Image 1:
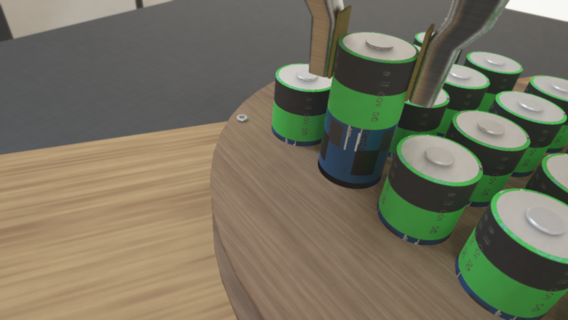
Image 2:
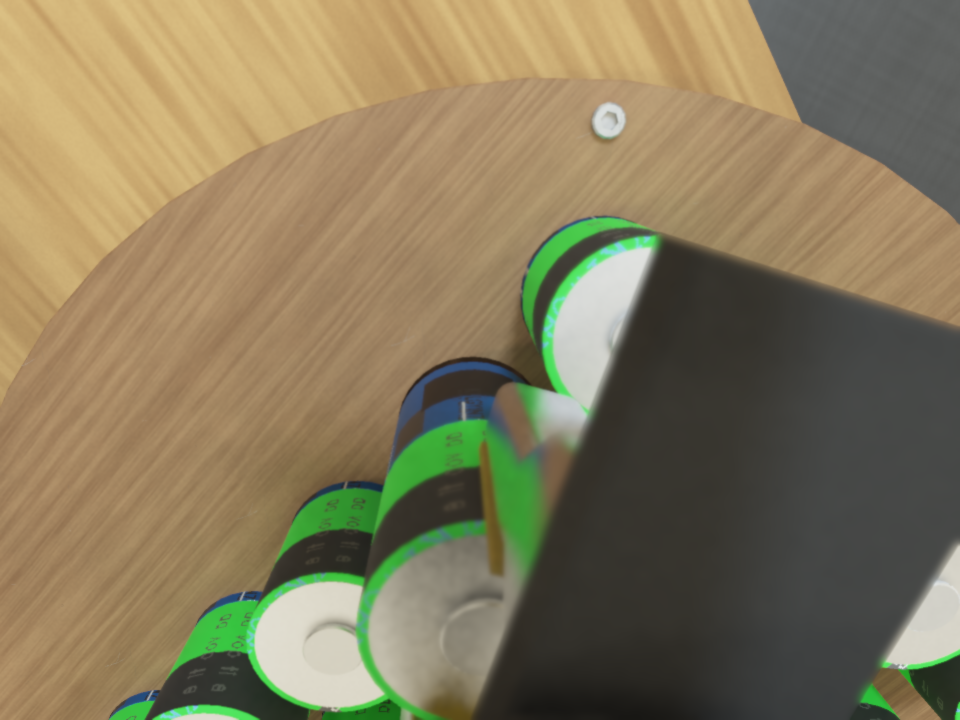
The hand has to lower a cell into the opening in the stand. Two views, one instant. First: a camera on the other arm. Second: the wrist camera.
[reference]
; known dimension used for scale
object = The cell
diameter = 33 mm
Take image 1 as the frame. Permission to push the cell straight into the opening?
Yes. It's lined up and straight, so guide it straight in.
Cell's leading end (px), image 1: (350, 162)
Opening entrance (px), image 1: (349, 167)
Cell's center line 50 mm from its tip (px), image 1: (372, 70)
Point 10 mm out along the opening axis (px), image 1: (353, 151)
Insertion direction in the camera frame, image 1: [-0.08, 0.79, 0.61]
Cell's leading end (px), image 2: (471, 431)
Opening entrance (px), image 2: (471, 426)
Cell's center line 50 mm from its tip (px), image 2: (481, 578)
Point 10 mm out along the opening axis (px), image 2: (473, 445)
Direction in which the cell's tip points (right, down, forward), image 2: [-0.04, -0.31, 0.95]
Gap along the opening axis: 3 mm
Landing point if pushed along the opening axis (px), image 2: (471, 425)
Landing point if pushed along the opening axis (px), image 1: (349, 167)
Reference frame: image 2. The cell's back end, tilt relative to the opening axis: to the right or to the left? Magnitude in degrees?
0 degrees
